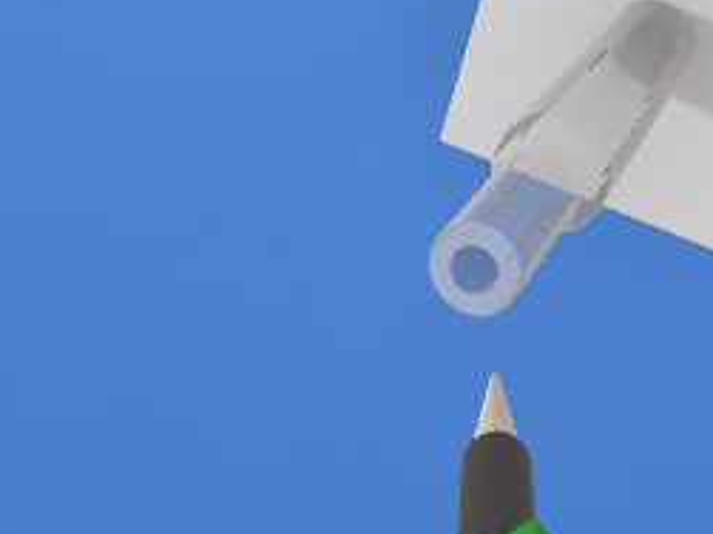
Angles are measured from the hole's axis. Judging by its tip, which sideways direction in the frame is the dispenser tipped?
Left

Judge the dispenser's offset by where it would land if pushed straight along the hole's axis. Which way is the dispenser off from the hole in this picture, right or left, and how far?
Right, 3 mm

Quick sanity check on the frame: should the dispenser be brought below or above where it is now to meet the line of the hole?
Above

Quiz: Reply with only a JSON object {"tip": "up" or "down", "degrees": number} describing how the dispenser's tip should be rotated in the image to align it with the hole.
{"tip": "up", "degrees": 10}
